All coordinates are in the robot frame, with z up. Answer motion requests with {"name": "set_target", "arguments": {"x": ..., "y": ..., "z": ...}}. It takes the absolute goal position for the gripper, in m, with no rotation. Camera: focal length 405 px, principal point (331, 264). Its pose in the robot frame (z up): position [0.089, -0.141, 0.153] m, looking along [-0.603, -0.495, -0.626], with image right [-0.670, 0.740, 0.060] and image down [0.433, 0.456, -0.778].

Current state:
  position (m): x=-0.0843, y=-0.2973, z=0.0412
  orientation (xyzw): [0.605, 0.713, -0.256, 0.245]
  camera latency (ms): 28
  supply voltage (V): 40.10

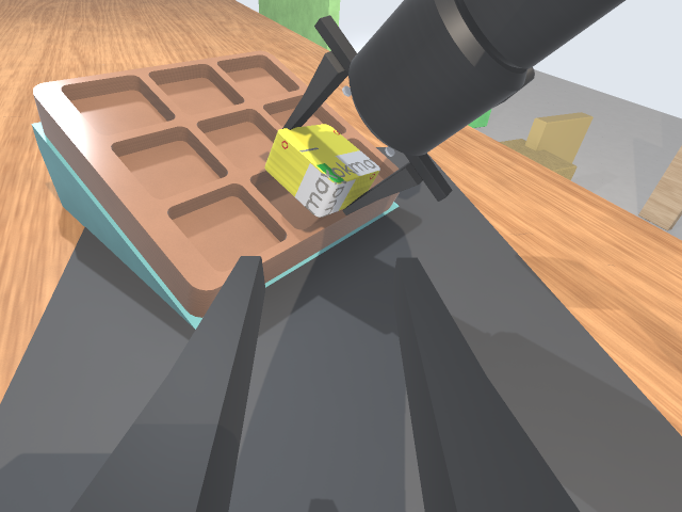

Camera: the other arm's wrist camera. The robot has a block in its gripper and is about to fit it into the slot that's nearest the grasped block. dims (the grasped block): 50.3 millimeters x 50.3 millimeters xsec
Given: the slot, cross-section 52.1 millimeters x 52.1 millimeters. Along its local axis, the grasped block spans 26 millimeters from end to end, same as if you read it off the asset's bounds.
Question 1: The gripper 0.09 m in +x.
{"name": "set_target", "arguments": {"x": 0.0057, "y": -0.2973, "z": 0.0412}}

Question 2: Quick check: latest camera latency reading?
28 ms
